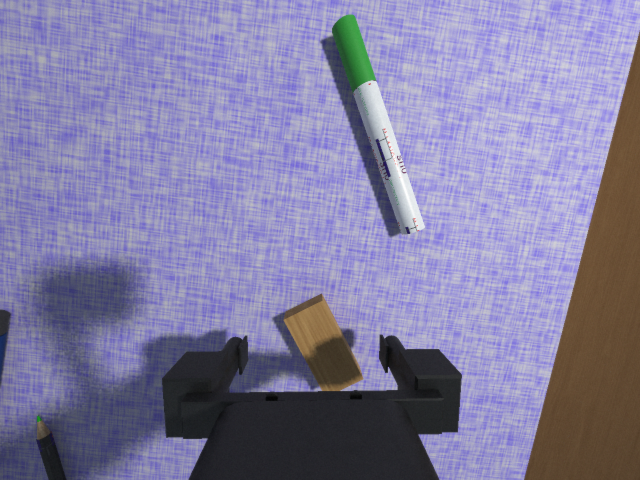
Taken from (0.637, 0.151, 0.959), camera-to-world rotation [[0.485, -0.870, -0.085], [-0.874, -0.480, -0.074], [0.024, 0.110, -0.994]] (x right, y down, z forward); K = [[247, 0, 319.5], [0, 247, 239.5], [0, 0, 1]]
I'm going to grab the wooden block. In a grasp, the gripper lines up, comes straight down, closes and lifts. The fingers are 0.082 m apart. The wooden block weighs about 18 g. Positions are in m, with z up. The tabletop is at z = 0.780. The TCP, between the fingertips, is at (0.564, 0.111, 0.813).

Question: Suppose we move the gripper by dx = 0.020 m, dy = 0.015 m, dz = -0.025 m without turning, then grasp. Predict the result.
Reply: It slips out as the fingers close.
